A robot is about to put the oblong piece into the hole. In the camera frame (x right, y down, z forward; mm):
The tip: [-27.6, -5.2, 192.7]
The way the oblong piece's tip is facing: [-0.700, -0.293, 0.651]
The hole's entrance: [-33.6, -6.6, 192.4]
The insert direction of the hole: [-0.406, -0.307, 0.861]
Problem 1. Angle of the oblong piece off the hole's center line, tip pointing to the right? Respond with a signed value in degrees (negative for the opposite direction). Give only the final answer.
-21
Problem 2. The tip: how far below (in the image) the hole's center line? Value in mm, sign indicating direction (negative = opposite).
1
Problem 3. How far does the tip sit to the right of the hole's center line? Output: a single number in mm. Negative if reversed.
5
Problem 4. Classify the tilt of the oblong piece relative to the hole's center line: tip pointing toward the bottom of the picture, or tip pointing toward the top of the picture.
up
